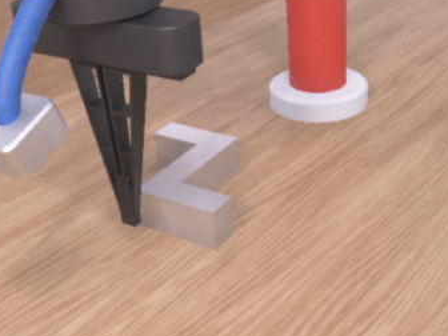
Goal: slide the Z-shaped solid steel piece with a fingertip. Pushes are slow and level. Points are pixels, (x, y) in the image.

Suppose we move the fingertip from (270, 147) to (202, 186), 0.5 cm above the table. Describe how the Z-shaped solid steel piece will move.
It slides along with almost no turn.
